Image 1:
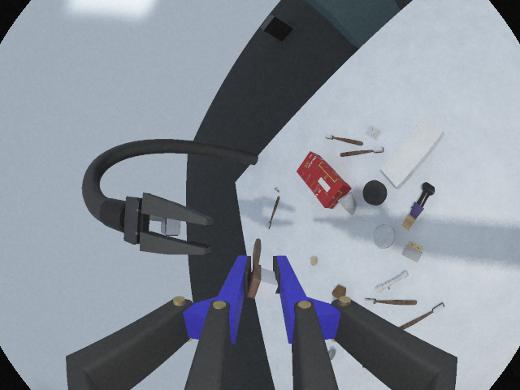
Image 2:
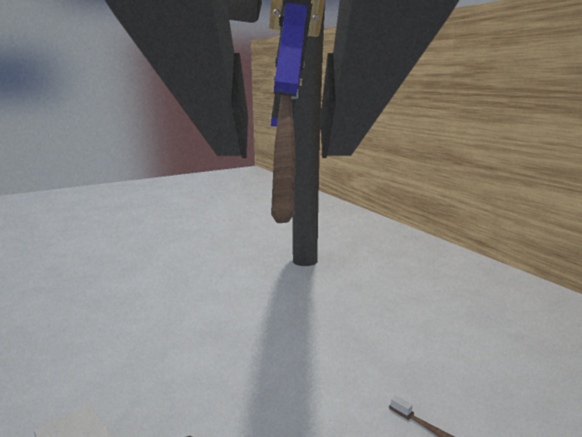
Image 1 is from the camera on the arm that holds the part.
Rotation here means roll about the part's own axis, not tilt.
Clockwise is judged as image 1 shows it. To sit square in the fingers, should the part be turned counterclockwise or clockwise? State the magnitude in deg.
Counterclockwise, 17.2°

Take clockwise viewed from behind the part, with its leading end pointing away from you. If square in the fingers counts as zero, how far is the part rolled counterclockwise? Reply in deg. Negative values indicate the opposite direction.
-17.2

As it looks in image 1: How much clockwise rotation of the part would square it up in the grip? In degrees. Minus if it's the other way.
-17.2
